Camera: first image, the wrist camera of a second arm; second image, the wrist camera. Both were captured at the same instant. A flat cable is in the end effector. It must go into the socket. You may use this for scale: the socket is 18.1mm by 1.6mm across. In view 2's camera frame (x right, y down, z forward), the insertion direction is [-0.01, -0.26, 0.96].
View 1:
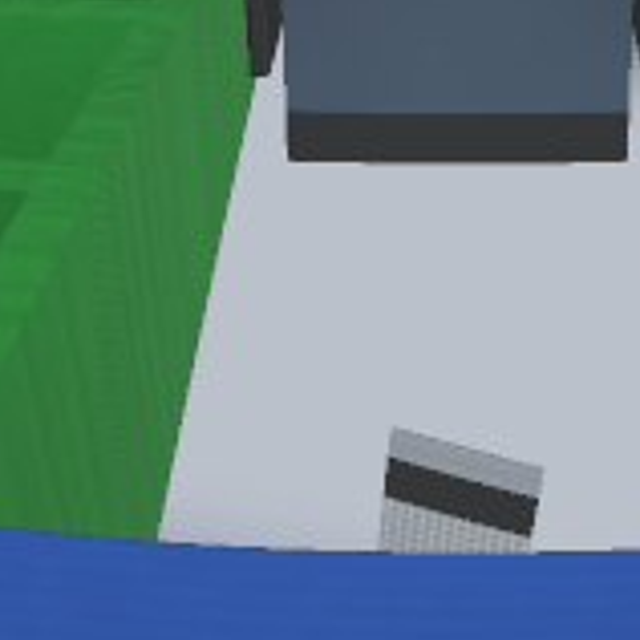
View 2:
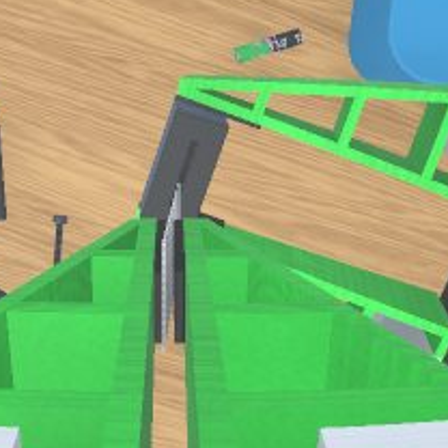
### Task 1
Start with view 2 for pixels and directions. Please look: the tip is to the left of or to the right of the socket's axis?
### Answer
Left
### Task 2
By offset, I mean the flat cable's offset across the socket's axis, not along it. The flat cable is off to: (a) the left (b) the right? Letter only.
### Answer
a
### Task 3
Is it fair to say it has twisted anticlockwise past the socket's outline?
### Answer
Yes
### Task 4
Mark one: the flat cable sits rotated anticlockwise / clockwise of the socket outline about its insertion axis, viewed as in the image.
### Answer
anticlockwise
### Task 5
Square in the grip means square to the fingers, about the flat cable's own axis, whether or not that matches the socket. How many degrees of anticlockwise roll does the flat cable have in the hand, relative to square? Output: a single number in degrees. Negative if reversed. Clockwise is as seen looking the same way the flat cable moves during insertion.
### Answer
0
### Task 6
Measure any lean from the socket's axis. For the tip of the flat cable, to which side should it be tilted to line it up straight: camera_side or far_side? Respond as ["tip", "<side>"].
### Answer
["tip", "camera_side"]
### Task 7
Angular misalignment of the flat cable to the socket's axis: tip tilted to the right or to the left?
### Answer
Right
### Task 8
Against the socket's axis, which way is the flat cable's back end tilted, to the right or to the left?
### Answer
Left
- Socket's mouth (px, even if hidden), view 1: [457, 136]
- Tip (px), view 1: [466, 448]
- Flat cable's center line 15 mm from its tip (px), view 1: [452, 548]
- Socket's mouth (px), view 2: [183, 174]
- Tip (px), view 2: [178, 222]
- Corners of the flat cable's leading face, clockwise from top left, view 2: [177, 184], [179, 184], [179, 260], [177, 260]
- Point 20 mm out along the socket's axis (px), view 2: [185, 196]
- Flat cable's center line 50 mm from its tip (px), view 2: [164, 291]
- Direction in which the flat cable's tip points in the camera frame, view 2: [0.04, -0.14, 0.99]
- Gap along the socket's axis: 37.0 mm
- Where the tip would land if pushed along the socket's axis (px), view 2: [177, 176]
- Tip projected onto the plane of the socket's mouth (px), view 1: [468, 131]
